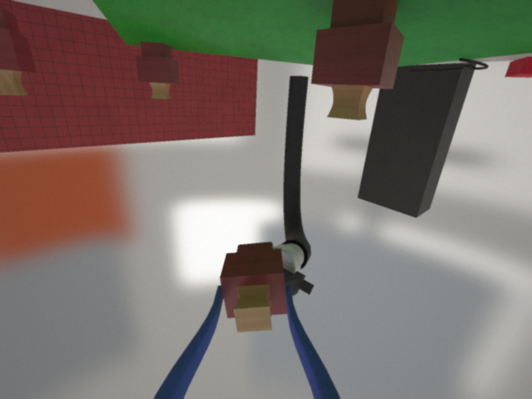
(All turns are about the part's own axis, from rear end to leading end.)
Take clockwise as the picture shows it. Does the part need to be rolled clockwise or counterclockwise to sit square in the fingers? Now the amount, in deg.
Clockwise, 5°

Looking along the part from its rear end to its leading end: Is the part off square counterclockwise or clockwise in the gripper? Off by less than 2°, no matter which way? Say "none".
Counterclockwise

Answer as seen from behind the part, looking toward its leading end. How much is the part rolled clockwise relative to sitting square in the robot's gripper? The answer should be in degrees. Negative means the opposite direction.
-5
